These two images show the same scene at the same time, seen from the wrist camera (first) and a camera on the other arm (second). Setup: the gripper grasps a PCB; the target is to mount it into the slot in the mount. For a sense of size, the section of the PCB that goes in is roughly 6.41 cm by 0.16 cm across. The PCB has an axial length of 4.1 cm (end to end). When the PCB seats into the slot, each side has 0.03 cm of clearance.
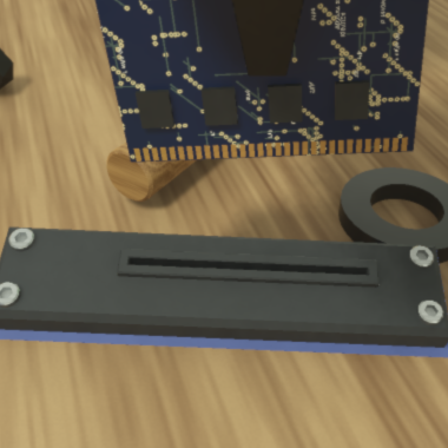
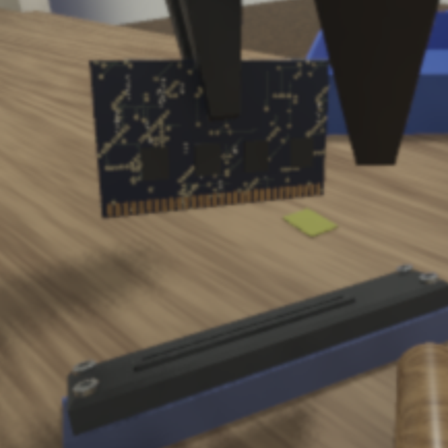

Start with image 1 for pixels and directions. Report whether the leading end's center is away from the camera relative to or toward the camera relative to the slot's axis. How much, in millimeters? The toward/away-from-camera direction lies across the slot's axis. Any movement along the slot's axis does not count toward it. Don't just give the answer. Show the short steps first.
Image 1: leading end at (270, 155), slot at (249, 265)
Image 2: leading end at (221, 205), slot at (249, 325)
Let g be the gap along the axis, d the offset away from image 1's camera, and s the offset to the right in image 1
s ≈ 2.3 mm
In image 1 it looks 25.2 mm out along the axis: 0.49 g + 0.87 d - 0.01 s = 25.2
In image 2 it looks 35.0 mm out along the axis: 0.95 g - 0.32 d - 0.04 s = 35.0
Solving: g = 39.3 mm, d = 6.9 mm
So: 6.9 mm away
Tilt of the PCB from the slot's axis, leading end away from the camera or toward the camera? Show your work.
If it were straight, the PCB would be seen about 39° from end-on
It's seen about 54° from end-on
Its back end leans 54 - 39 = 15° away from the camera, so its leading end points toward the camera
So: Toward
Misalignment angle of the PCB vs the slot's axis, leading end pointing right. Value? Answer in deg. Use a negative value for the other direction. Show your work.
Leading end at (270, 155)
10 mm back along its center line: (267, 118)
If it were straight, that would be at (273, 126)
The difference has a component of 6.3 px left
At about 4.6 px/mm, that's 6.3 / 4.6 = 1.4 mm
Its back end leans asin(1.4 / 10) = 8° that way, so its leading end points right
So: 8
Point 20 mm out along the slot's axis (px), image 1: (252, 225)
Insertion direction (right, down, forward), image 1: [-0.04, 0.61, 0.79]
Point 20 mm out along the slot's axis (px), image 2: (237, 263)
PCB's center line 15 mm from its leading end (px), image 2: (220, 155)
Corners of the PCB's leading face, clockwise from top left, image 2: (106, 216), (318, 194), (320, 196), (106, 218)
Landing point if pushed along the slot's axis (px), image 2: (246, 334)
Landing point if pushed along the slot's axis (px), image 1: (259, 244)
